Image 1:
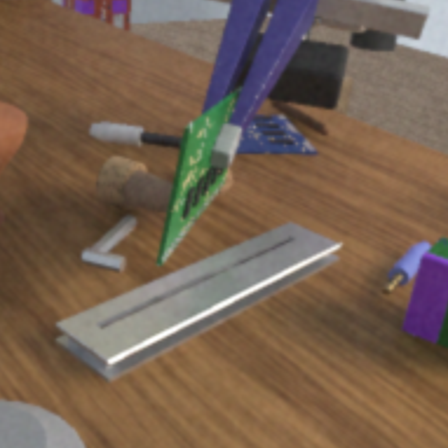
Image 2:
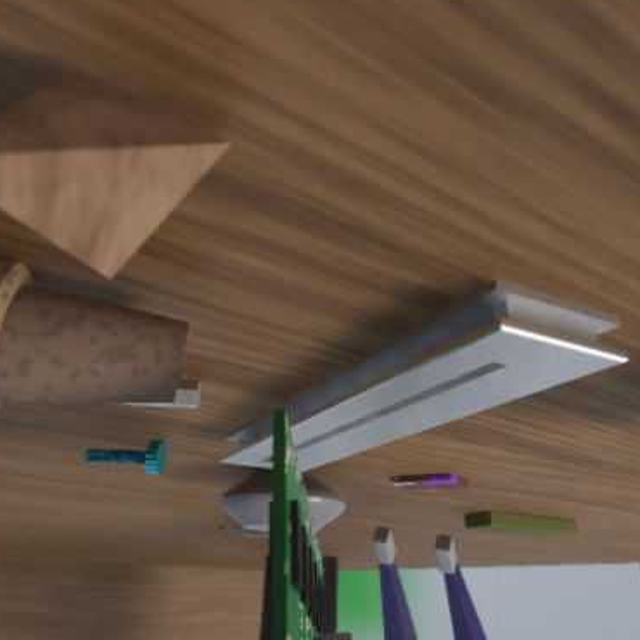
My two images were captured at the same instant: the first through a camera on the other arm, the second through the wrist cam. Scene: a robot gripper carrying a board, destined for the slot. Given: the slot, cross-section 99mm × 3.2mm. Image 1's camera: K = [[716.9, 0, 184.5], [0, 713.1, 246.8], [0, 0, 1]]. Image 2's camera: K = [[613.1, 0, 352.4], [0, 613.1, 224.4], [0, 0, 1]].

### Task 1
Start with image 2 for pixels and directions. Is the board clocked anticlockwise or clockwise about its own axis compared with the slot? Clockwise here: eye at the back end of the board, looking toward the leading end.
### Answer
anticlockwise

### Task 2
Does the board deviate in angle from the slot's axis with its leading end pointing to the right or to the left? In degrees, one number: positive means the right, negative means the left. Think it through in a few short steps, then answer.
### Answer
Leading end at (305, 506)
20 mm back along its center line: (308, 630)
If it were straight, that would be at (297, 631)
The difference has a component of 11.0 px to the right
At about 5.76 px/mm, that's 11.0 / 5.76 = 1.9 mm
Its back end leans asin(1.9 / 20) = 5° that way, so its leading end points to the left
Answer: -5

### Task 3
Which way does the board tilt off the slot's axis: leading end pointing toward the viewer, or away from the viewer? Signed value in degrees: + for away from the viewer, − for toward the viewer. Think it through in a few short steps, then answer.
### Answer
If it were straight, the board would be seen about 83° from end-on
It's seen about 76° from end-on
Its back end leans 83 - 76 = 7° toward the viewer, so its leading end points away from the viewer
Answer: 7

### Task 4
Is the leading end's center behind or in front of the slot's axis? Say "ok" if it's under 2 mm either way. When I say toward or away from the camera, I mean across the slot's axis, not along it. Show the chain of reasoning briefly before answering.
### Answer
Image 2: leading end at (305, 506), slot at (349, 426)
Image 1: leading end at (196, 217), slot at (207, 276)
Let g be the gap along the axis, d the offset away from image 2's camera, and s the offset to the right in image 2
s ≈ -8.4 mm
In image 2 it looks 14.9 mm out along the axis: 0.97 g + 0.23 d + 0.01 s = 14.9
In image 1 it looks 20.2 mm out along the axis: 0.87 g - 0.49 d - 0.11 s = 20.2
Solving: g = 17.4 mm, d = -8.4 mm
Answer: in front
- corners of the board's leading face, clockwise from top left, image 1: (219, 185), (223, 186), (163, 263), (158, 262)
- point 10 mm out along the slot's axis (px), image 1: (210, 251)
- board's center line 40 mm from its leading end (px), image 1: (221, 107)
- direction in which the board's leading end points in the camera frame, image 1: [-0.20, 0.90, 0.38]
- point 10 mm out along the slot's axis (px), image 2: (348, 474)
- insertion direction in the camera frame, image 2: [0.02, -0.85, 0.52]
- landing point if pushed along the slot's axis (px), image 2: (310, 414)
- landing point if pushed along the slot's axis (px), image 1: (192, 260)

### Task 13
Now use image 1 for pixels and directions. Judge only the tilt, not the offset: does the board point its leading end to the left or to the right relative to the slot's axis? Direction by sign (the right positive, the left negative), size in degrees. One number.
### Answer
-7

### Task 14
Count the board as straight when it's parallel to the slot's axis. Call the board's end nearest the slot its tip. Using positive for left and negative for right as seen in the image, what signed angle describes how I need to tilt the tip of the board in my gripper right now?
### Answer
-7°
